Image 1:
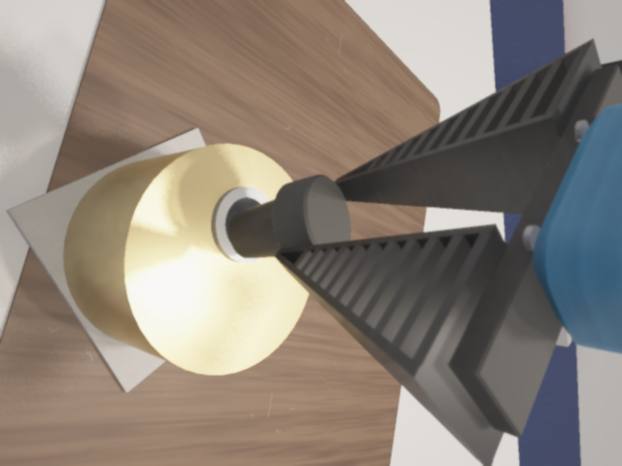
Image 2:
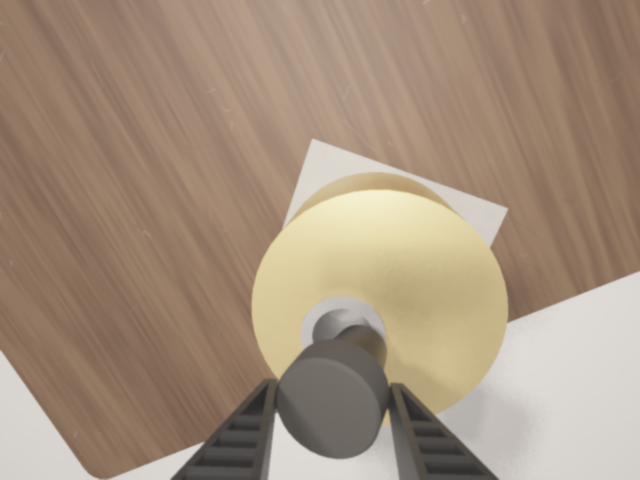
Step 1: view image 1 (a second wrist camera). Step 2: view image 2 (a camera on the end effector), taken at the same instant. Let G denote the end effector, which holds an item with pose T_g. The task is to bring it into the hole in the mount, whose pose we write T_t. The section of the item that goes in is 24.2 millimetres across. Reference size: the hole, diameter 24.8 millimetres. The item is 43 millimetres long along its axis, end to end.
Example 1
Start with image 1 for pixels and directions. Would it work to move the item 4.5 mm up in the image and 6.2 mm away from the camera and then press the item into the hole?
No. Tilt the item's back end 10° down in the image and 11° toward the camera, pivoting on its tip. Then make that move, and push it straight in.
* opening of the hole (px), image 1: (248, 224)
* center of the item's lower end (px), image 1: (245, 235)
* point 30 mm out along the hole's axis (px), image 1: (295, 224)
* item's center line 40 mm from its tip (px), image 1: (325, 218)
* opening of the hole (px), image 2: (342, 337)
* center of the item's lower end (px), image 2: (361, 349)
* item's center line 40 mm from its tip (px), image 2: (327, 406)
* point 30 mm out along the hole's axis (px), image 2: (338, 378)
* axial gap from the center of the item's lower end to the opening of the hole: 6.1 mm
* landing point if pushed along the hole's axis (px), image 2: (361, 341)
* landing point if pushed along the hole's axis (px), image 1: (236, 234)
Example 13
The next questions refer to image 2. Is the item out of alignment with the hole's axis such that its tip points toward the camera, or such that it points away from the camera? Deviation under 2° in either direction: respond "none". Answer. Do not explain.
none
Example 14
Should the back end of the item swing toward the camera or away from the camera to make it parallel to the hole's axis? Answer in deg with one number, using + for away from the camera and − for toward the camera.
1
